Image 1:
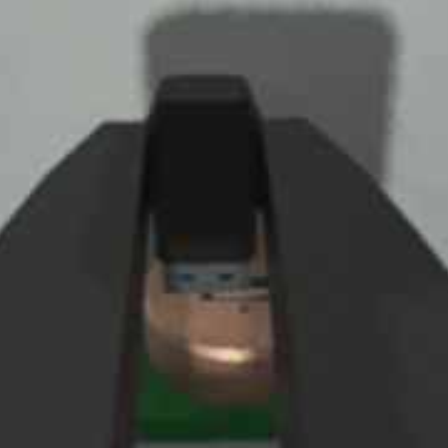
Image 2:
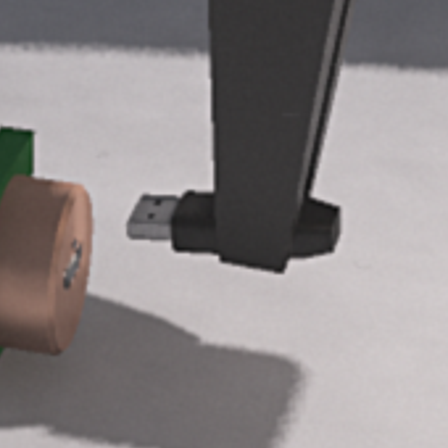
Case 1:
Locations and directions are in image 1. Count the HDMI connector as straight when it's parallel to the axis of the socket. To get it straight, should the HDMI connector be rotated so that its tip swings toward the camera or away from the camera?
Toward the camera
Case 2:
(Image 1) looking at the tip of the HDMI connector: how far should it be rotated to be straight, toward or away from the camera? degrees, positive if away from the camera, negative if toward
-6°
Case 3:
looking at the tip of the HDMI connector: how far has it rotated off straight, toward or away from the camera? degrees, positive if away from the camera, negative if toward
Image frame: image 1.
+6°
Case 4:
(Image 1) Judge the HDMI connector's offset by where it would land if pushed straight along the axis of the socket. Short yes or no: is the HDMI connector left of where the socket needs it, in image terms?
Yes
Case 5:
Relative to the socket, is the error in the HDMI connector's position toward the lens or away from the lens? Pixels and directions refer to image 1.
Toward the lens
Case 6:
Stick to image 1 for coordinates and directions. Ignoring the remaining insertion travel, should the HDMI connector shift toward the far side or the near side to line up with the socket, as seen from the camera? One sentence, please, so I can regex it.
It should shift toward the far side.
